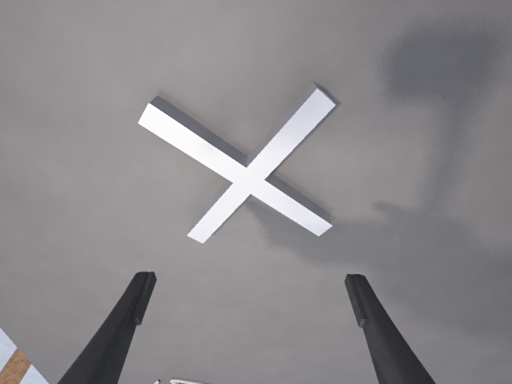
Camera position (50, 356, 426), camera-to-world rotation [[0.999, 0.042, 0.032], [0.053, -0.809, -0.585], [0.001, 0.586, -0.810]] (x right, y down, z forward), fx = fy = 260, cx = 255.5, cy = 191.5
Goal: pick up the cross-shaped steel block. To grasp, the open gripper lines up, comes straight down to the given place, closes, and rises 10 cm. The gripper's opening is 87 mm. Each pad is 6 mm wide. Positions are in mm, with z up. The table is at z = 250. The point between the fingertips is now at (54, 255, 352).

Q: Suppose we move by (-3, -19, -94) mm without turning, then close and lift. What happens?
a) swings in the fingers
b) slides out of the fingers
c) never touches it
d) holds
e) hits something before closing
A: d
